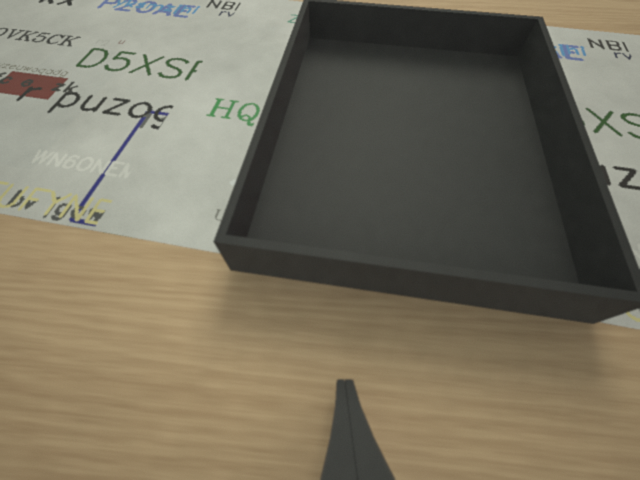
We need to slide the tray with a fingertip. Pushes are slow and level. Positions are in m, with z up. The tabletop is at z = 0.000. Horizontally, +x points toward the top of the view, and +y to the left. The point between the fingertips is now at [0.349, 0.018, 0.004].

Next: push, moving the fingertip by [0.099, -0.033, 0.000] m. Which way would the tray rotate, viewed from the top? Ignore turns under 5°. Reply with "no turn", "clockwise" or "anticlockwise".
no turn
